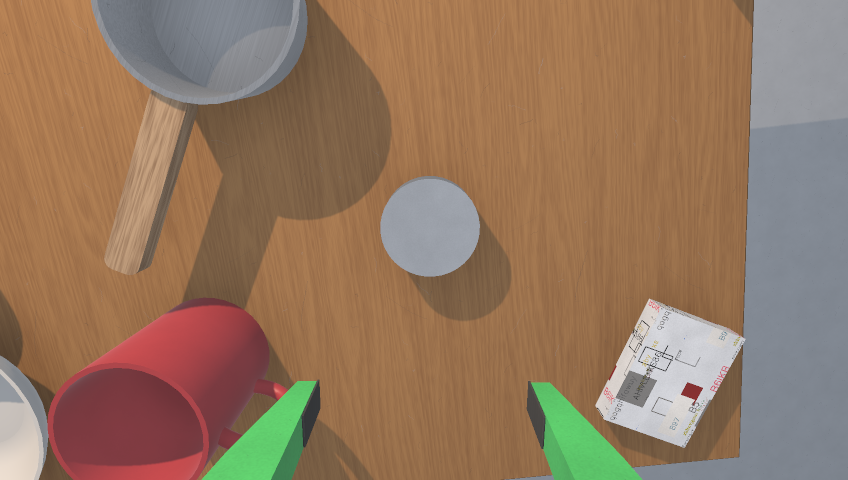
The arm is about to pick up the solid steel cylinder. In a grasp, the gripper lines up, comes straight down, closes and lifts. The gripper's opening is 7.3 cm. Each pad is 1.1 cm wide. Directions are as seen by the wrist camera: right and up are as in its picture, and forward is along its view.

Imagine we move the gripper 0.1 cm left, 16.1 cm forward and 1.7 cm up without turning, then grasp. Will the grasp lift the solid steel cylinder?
No.

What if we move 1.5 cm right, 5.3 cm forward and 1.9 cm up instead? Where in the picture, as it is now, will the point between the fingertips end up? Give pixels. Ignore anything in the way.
[455, 315]

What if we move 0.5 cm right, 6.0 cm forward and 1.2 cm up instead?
[434, 328]

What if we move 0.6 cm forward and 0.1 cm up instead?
[423, 386]

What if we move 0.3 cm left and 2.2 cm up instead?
[416, 330]
